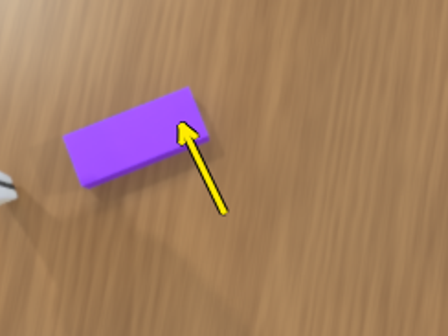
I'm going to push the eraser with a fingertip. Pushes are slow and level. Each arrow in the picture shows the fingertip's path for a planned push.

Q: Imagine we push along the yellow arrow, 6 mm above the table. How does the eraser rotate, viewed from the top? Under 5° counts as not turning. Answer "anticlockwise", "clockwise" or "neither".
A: anticlockwise
